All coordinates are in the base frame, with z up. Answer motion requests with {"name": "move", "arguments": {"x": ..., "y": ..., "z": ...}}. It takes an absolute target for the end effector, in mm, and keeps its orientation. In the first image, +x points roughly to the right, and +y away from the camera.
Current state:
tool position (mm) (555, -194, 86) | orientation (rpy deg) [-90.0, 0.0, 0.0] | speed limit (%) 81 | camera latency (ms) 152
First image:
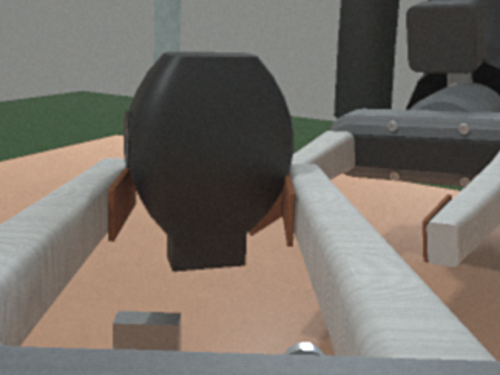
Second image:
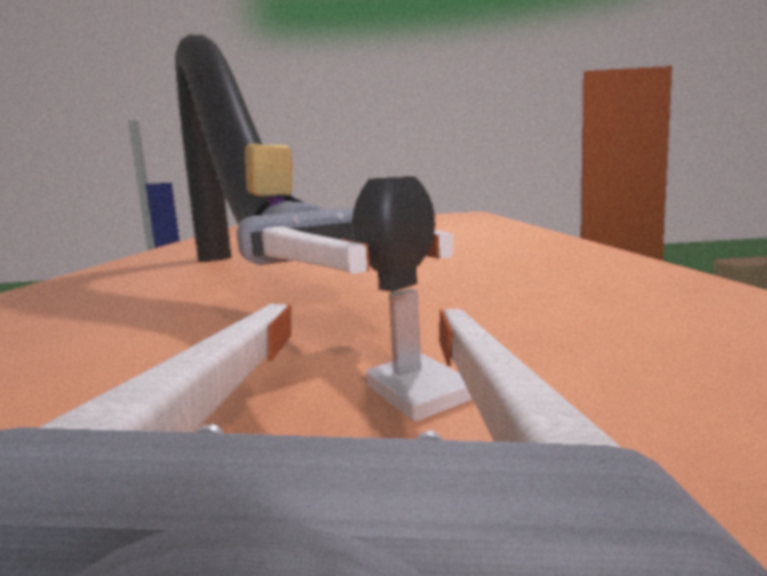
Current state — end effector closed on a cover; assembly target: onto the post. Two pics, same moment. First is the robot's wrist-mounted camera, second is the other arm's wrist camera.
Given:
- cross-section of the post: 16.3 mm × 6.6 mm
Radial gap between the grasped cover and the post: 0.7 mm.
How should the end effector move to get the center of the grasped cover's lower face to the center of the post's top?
{"name": "move", "arguments": {"x": 542, "y": -211, "z": 78}}
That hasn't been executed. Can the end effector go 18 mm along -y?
{"name": "move", "arguments": {"x": 555, "y": -212, "z": 86}}
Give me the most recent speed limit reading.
81%
